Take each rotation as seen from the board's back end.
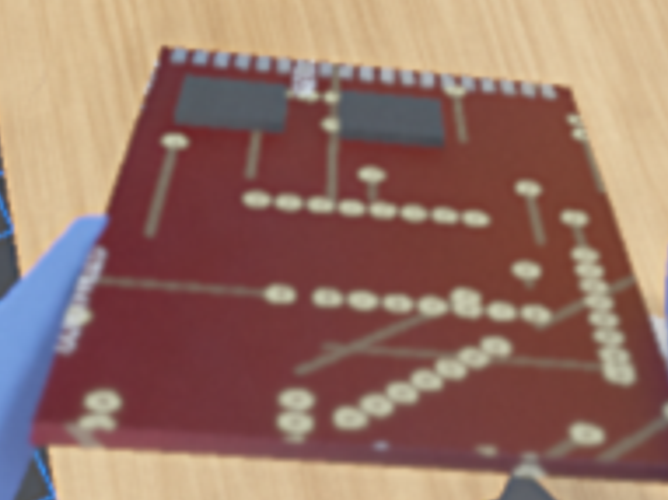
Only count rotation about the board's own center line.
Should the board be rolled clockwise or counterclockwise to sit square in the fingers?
counterclockwise
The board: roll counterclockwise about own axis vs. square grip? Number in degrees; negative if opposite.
-6
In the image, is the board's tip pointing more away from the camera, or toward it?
away
